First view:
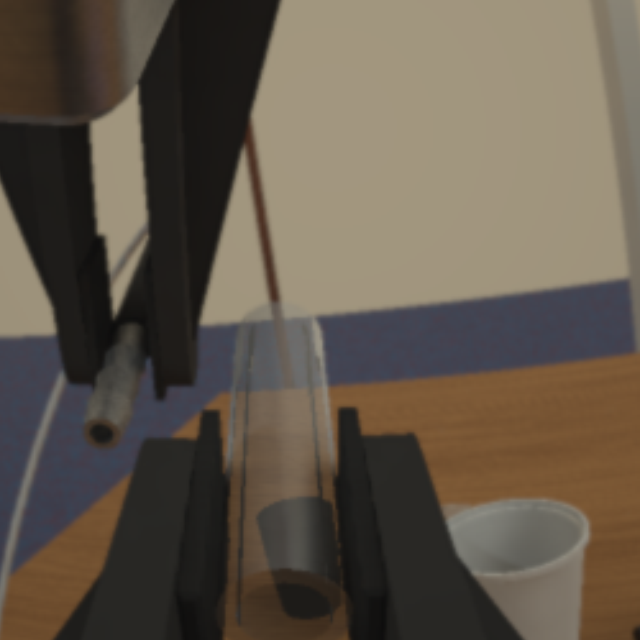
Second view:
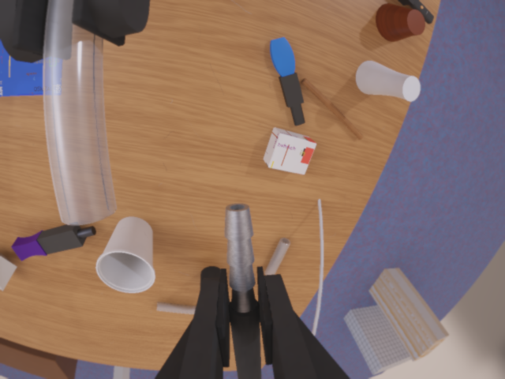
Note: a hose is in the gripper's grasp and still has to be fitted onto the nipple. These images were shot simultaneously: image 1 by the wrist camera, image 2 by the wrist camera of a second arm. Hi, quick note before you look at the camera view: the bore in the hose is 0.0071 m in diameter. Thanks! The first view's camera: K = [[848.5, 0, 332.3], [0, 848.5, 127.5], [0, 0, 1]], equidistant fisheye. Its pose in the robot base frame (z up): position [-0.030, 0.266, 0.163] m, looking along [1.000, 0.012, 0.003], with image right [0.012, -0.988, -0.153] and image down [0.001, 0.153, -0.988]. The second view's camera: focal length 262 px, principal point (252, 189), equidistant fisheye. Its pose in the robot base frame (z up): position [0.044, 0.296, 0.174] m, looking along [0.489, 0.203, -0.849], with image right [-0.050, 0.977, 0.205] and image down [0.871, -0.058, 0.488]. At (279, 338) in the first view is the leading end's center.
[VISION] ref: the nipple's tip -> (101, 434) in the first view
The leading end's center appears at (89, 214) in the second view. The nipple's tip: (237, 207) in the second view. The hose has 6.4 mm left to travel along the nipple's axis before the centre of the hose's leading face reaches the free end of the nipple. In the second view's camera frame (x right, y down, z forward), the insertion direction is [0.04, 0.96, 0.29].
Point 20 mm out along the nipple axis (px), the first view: (71, 526)
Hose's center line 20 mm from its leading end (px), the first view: (280, 435)
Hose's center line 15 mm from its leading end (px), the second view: (75, 122)
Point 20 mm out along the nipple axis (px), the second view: (232, 113)
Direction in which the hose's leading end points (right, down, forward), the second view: [0.04, 0.96, 0.27]
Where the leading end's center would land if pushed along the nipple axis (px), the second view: (98, 248)
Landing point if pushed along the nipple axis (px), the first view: (278, 315)
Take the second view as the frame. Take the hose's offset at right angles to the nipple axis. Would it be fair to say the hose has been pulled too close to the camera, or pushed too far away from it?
pulled
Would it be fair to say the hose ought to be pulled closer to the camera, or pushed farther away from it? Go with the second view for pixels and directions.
pushed
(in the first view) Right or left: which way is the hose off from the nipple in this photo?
It's off to the right.
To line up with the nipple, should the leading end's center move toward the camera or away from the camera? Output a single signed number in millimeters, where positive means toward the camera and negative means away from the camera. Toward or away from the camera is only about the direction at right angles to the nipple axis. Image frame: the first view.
-23
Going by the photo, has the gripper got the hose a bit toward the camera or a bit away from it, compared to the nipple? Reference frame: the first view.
A bit toward the camera, 23 mm.
